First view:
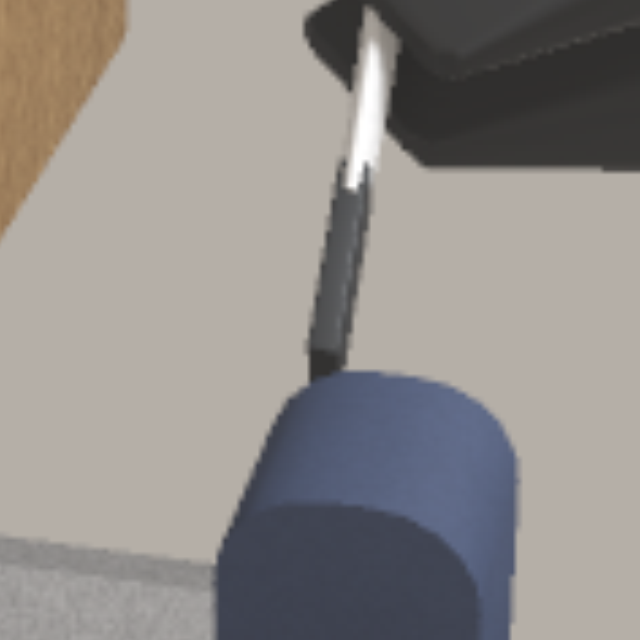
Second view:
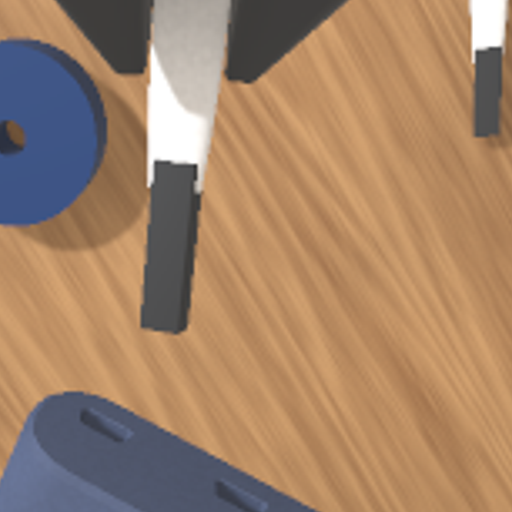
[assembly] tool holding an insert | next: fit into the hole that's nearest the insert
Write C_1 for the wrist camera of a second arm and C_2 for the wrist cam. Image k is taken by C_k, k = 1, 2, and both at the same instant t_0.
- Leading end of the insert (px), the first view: (324, 370)
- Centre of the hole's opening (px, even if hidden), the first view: (356, 459)
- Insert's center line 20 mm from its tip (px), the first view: (358, 166)
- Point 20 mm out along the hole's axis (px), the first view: (410, 313)
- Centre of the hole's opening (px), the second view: (105, 425)
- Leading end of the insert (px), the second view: (161, 328)
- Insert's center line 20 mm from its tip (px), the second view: (178, 142)
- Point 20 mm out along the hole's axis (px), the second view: (176, 277)
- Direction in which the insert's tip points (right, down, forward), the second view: [-0.04, 0.90, 0.43]
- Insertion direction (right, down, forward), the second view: [-0.34, 0.76, 0.56]
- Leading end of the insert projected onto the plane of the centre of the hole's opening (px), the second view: (122, 408)
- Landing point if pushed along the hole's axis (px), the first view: (289, 457)
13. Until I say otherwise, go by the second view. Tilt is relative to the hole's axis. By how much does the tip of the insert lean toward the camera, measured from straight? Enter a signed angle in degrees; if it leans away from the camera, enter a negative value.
6°
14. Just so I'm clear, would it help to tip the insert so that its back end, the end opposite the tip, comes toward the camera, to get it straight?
Yes
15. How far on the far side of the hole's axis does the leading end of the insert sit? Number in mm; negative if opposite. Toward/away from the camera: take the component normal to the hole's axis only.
4.6
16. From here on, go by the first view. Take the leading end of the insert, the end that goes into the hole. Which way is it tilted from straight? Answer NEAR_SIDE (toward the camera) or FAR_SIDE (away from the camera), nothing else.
FAR_SIDE
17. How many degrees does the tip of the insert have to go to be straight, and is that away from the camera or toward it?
18°, toward the camera
